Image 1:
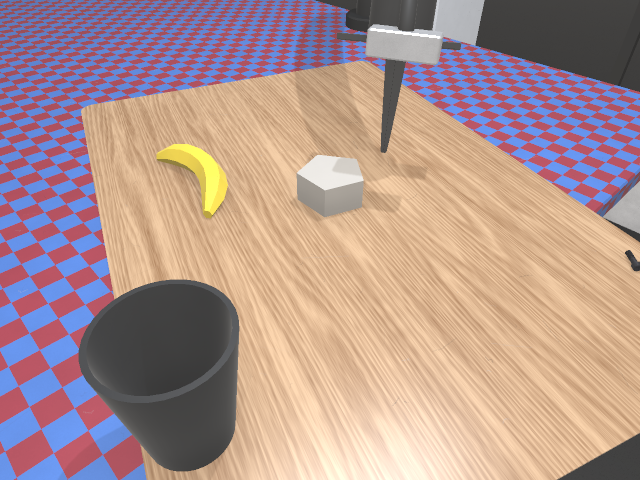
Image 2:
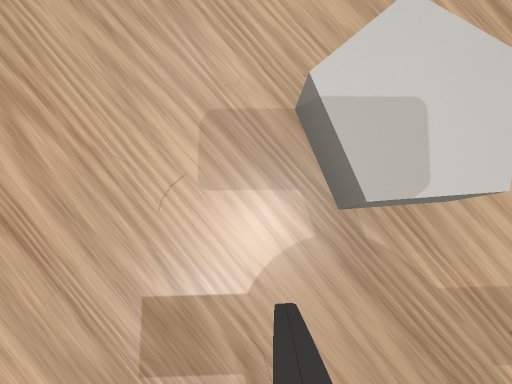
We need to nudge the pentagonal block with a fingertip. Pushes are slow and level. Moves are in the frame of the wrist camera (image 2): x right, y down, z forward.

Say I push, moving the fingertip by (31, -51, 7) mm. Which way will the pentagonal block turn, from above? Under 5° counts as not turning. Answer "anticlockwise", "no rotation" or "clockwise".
no rotation

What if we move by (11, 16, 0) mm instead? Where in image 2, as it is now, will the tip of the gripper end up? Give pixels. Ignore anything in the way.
(325, 367)

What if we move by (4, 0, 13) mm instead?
(294, 295)

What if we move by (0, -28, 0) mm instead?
(284, 206)
